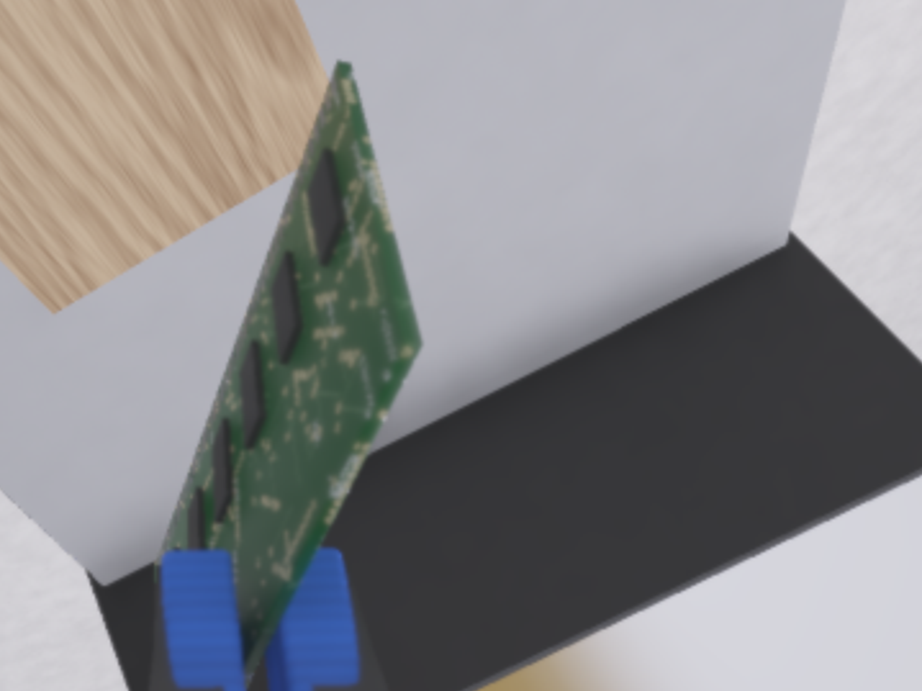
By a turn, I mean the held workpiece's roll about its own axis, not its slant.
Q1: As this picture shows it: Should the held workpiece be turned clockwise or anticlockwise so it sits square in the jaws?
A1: anticlockwise

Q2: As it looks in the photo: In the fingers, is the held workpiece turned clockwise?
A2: yes
